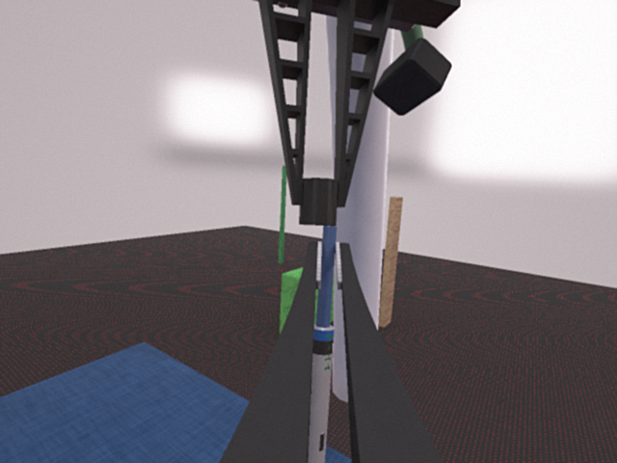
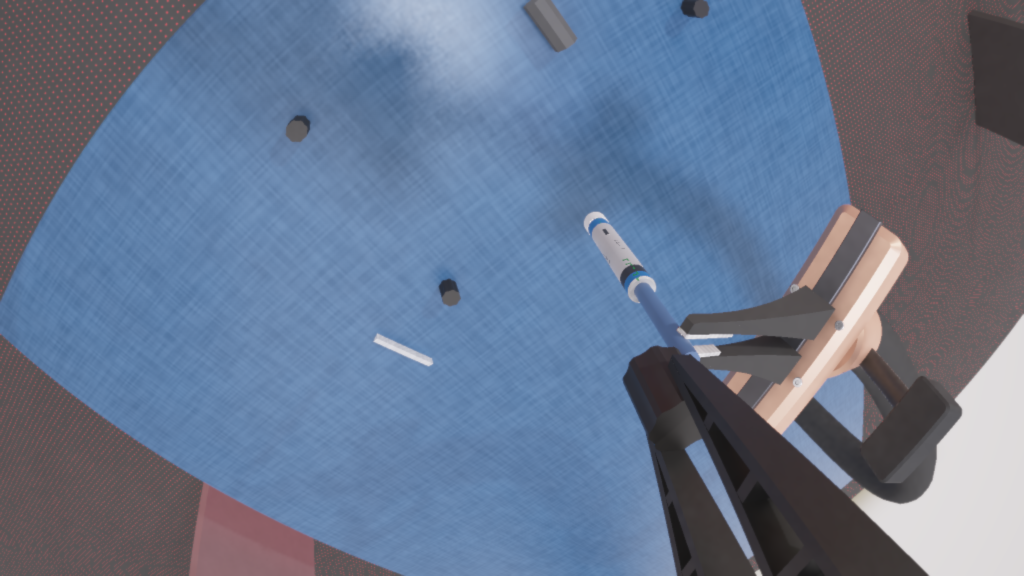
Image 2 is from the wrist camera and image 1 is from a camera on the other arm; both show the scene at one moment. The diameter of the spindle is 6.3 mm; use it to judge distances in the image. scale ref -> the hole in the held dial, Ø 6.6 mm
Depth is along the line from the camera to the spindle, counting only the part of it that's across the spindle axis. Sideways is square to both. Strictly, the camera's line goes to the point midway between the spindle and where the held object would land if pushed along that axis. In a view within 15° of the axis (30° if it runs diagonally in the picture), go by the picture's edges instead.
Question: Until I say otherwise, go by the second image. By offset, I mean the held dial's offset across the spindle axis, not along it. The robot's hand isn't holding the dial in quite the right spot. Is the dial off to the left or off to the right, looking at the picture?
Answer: It's off to the left.

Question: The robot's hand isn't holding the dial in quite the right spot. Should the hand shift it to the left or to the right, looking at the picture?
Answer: It should shift it to the right.

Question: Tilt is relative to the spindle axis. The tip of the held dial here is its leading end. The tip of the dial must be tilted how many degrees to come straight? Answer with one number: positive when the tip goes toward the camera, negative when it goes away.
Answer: -5°

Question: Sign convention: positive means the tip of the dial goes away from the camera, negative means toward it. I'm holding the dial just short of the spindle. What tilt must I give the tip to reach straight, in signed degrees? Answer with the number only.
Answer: 5
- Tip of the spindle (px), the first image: [330, 226]
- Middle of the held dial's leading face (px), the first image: [317, 225]
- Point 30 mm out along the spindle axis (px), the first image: [335, 160]
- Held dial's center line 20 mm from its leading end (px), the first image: [319, 183]
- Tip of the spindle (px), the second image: [689, 361]
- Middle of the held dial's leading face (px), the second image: [653, 371]
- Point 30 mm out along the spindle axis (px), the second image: [735, 433]
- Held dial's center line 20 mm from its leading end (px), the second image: [681, 422]
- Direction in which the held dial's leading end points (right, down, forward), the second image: [-0.13, -0.49, 0.86]
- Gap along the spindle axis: 1 mm
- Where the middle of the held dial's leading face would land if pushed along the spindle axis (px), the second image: [652, 369]
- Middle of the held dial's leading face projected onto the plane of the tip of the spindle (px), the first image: [317, 227]

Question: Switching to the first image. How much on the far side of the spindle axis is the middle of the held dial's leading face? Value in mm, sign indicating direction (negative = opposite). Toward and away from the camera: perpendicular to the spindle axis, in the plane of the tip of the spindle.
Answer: +9
